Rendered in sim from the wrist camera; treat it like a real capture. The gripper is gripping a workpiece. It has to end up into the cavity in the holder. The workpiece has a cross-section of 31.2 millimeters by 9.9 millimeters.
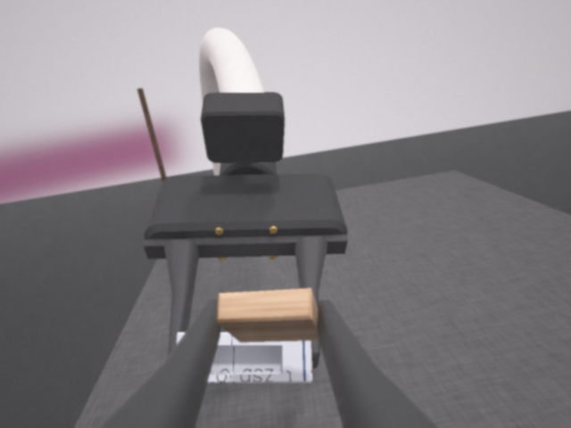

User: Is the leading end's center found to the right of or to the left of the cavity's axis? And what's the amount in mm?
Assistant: right, 14.9 mm
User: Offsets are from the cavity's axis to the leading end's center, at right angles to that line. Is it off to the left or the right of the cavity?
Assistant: right
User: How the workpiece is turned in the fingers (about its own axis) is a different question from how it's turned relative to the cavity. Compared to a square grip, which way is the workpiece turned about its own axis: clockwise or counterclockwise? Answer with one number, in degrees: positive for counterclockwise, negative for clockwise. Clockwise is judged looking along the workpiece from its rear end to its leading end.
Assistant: -1
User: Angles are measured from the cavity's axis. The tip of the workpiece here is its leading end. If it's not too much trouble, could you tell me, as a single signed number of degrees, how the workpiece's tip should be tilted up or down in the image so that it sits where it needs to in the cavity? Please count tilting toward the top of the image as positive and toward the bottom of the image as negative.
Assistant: +13°
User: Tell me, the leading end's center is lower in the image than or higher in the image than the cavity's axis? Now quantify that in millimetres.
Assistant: higher, 12.1 mm
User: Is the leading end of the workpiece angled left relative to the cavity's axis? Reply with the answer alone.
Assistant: no
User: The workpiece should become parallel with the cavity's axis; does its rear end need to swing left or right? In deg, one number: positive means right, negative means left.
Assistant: 12
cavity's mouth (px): (245, 359)
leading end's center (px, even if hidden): (280, 329)
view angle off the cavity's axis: 4°
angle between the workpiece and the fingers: 45°
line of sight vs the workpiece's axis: 18°
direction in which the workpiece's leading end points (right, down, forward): [0.21, 0.52, 0.83]
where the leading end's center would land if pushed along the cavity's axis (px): (278, 331)
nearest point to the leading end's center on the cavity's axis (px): (241, 362)
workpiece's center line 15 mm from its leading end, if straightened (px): (281, 327)
